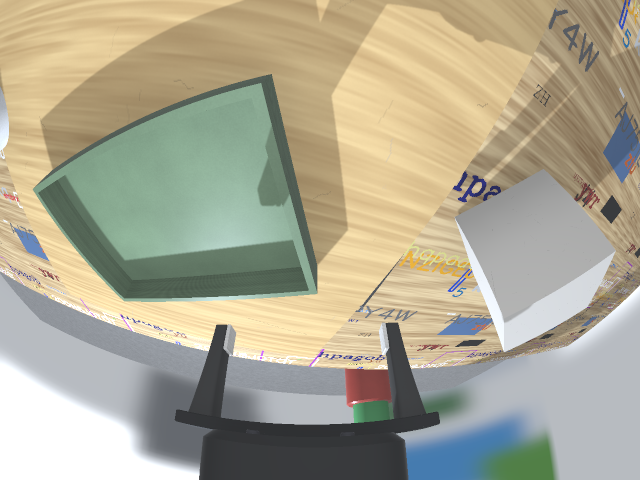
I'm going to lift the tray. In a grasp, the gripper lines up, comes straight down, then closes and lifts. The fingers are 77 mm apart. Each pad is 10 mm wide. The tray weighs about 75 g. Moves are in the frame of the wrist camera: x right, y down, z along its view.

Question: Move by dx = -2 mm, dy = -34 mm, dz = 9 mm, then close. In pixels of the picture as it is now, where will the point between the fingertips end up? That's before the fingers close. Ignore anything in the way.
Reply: [302, 263]

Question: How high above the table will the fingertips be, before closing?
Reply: 11 mm

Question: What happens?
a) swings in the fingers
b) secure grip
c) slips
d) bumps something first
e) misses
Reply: b
